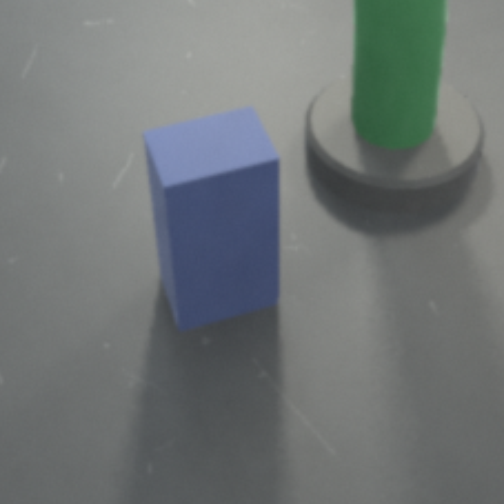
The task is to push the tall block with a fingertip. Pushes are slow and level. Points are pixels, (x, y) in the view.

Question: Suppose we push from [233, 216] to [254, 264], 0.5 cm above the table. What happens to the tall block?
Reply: It slides, and turns clockwise by about 30° (seen from above).
